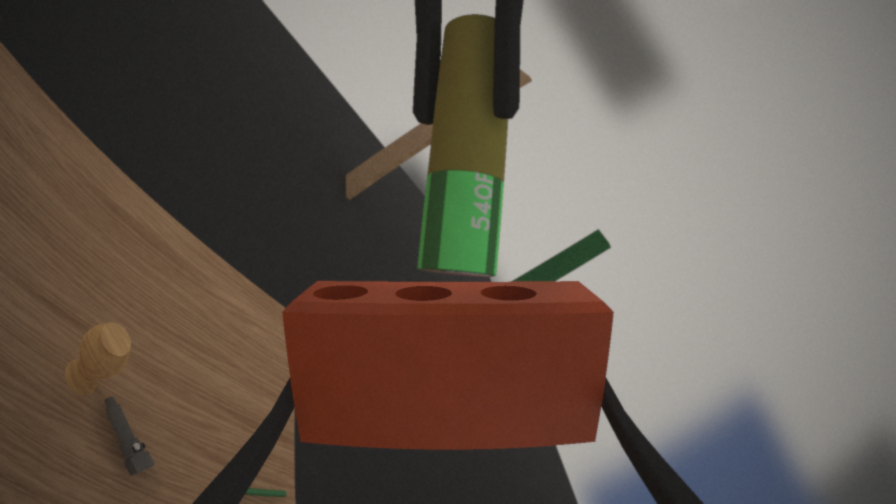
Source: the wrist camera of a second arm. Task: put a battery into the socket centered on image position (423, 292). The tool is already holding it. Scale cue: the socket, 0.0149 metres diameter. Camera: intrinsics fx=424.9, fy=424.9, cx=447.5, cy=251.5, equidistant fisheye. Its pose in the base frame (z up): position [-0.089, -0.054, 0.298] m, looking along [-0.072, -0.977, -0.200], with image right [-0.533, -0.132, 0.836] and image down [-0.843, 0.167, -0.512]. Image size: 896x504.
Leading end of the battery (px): (456, 273)
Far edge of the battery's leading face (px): (454, 274)
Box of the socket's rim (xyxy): [395, 285, 451, 300]
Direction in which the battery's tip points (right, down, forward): [-0.10, 0.99, -0.07]
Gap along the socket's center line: 12 mm
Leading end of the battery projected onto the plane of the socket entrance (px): (456, 337)
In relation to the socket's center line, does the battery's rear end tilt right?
Yes
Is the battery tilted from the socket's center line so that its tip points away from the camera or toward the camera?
Toward
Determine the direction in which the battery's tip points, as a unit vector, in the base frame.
[-0.78, 0.25, -0.57]
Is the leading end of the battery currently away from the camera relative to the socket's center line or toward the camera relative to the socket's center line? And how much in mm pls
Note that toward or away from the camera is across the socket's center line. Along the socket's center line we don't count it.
Toward, 32 mm
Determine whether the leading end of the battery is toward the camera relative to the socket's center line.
Yes
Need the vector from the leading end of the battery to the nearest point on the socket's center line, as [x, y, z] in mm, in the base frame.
[6.5, -30.8, -10.2]
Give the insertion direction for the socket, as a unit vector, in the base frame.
[-0.84, 0.00, -0.54]
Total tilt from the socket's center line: 15°
